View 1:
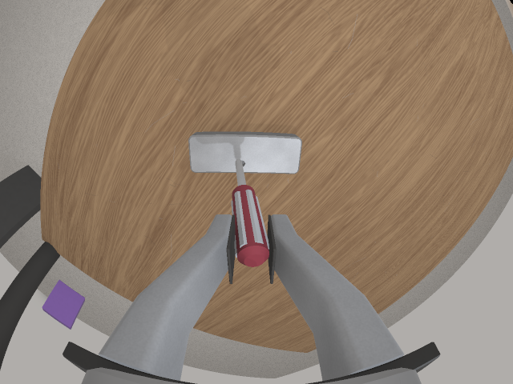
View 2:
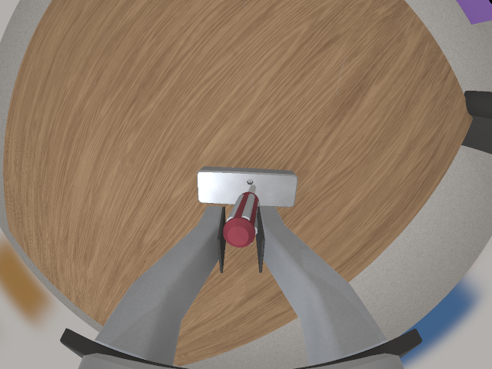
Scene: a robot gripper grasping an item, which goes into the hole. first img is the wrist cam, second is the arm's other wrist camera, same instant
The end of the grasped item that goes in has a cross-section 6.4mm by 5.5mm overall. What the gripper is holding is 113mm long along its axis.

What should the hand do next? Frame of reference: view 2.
Tilt the item's rear end 4.2 degrees right and 7.1 degrees to the far side, pivoting on its leading end. Move the item 3 mm left and 4 mm to the near side. Then push it straight in.
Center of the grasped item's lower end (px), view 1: [238, 161]
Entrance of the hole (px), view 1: [241, 163]
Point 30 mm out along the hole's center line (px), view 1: [241, 174]
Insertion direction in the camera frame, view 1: [-0.05, -0.47, 0.88]
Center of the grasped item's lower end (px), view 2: [253, 187]
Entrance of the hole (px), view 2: [250, 181]
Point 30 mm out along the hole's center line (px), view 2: [249, 191]
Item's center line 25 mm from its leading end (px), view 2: [251, 192]
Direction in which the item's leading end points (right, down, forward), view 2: [0.12, -0.22, 0.97]
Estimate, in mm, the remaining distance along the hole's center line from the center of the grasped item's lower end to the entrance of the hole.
Can't tell exactly at this size: roughly 2 to 23 mm. A closer look would help.
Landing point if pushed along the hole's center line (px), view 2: [253, 185]
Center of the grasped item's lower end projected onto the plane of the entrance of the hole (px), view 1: [238, 159]
